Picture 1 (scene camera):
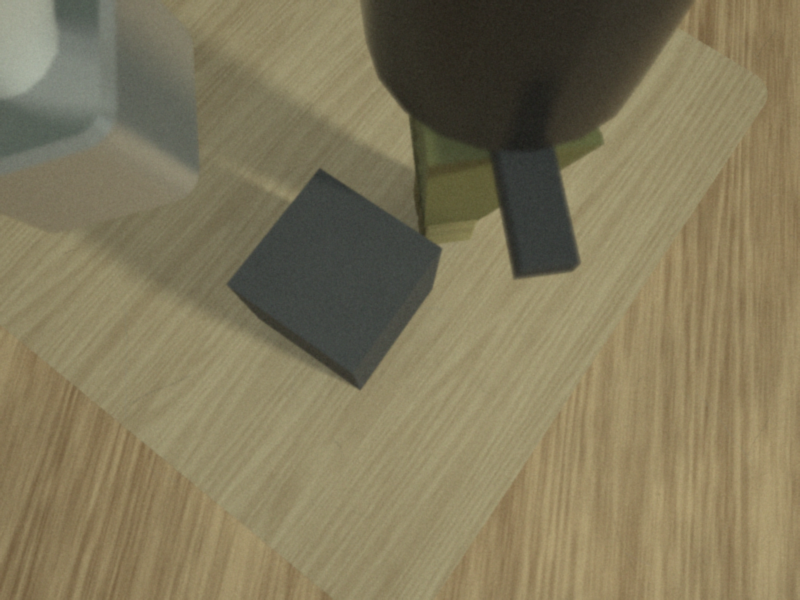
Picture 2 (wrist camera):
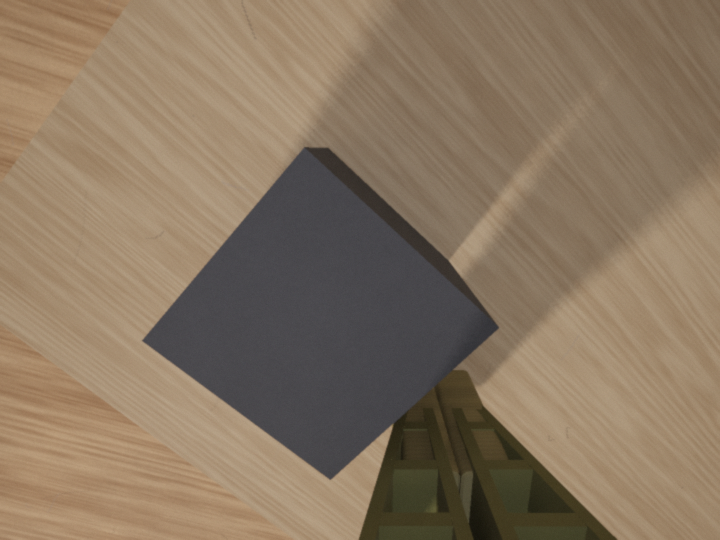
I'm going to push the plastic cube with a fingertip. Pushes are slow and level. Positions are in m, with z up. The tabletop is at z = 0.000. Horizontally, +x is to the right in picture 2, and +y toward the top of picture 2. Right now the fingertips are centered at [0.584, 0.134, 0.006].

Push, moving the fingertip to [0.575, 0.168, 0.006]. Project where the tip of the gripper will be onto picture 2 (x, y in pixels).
[402, 288]

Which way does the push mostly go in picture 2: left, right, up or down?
up

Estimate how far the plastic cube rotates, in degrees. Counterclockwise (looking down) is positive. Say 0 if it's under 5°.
14
